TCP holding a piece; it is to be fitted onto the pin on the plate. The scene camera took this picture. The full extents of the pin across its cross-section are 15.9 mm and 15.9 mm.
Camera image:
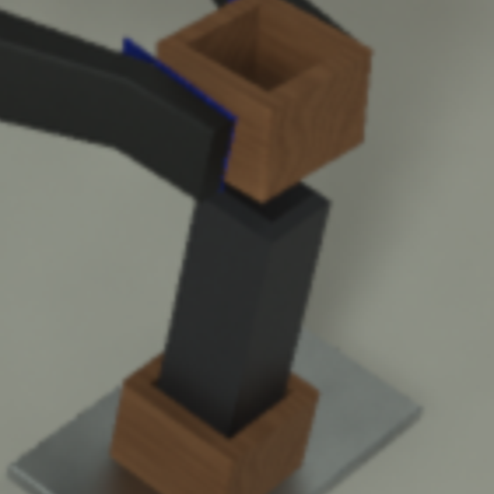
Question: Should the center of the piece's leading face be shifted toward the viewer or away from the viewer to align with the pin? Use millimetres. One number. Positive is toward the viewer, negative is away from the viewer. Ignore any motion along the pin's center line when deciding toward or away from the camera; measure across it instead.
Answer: -1.1
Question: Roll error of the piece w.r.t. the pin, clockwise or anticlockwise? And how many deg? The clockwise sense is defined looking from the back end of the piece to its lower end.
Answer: Clockwise, 4°
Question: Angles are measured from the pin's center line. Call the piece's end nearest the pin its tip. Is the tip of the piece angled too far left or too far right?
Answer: Too far right
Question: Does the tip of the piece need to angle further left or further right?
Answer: Further left
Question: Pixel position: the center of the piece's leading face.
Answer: x=256, y=139
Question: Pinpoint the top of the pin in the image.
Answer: x=266, y=188
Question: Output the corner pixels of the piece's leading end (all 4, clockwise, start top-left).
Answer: x=147, y=136, x=251, y=77, x=366, y=142, x=262, y=204
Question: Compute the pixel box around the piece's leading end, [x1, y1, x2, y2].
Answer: [147, 77, 366, 204]
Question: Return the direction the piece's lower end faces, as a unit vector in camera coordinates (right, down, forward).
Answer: [-0.01, 0.84, 0.55]
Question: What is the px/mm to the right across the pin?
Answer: 6.1
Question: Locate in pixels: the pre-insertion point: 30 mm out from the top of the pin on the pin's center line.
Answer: x=297, y=47
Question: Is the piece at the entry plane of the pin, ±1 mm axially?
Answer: No
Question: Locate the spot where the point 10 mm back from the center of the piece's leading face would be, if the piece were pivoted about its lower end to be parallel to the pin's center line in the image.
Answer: x=267, y=92
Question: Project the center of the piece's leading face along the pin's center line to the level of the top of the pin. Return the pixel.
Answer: x=246, y=188
